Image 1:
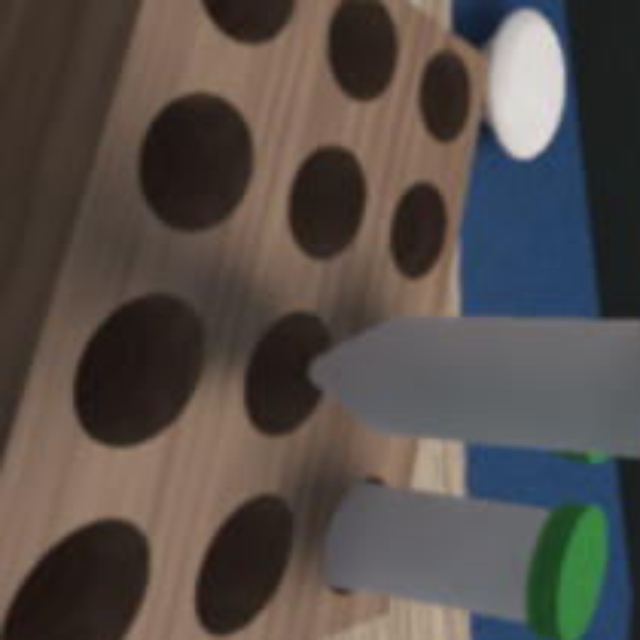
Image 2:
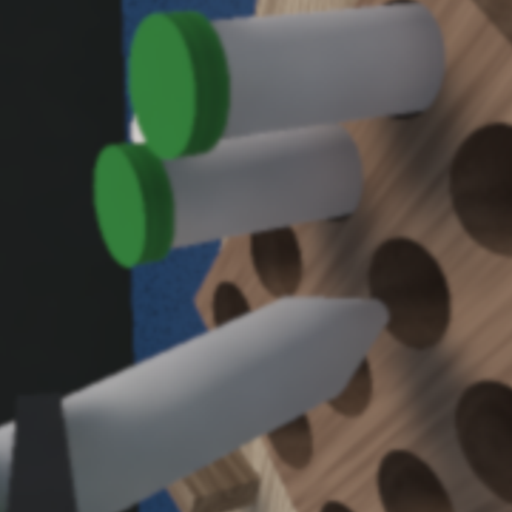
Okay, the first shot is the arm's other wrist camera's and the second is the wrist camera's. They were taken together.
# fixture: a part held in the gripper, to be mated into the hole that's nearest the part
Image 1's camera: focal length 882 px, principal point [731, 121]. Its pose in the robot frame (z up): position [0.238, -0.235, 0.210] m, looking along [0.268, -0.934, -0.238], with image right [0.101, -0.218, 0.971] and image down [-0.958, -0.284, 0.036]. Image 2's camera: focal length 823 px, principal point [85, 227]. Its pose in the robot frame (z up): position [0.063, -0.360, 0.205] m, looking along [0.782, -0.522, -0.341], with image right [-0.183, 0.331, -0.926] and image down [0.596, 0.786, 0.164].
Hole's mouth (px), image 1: [290, 372]
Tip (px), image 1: [320, 370]
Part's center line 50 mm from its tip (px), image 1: [492, 379]
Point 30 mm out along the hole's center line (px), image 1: [398, 386]
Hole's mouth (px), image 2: [407, 293]
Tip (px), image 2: [378, 311]
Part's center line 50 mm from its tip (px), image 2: [222, 389]
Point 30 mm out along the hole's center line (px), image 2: [311, 316]
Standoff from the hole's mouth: 1.00 cm
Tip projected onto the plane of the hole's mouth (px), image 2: [409, 304]
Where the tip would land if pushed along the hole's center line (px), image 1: [285, 365]
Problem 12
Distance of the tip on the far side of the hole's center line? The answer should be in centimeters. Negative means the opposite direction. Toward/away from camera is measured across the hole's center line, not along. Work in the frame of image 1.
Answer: -0.26
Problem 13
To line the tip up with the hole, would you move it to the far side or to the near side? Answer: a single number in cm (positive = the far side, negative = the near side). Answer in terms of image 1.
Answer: 0.26
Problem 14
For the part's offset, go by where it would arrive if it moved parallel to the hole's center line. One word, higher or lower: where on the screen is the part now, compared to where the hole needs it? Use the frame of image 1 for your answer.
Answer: higher
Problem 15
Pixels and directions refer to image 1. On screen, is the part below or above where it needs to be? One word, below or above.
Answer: above
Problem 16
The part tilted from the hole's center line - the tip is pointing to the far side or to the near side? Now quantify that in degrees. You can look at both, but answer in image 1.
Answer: Far side, 10 degrees
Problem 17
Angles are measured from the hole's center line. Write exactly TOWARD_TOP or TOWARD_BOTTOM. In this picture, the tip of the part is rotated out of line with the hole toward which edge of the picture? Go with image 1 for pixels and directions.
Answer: TOWARD_BOTTOM
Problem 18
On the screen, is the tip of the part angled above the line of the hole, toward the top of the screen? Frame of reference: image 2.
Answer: Yes
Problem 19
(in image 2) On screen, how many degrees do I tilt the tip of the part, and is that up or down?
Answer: 10°, down
